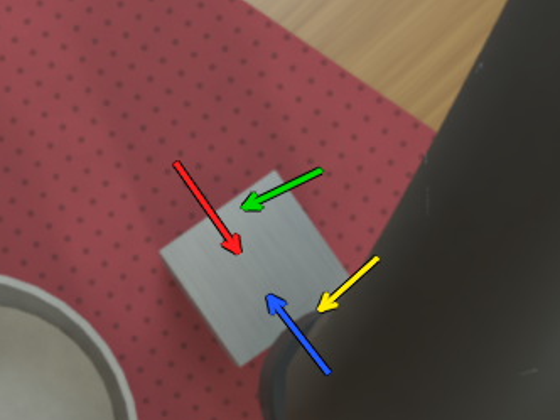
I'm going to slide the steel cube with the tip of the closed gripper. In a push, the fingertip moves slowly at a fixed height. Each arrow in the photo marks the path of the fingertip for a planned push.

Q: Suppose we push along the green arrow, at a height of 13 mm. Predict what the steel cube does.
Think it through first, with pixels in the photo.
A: The push goes from [319, 170] to [245, 207].
In the photo, it goes mostly left.
The center of mass is at [253, 272].
The push's line passes above the center of mass.
Pushing left, above the center of mass, turns it counterclockwise.
Answer: It slides, and turns counterclockwise by about 35° (seen from above).
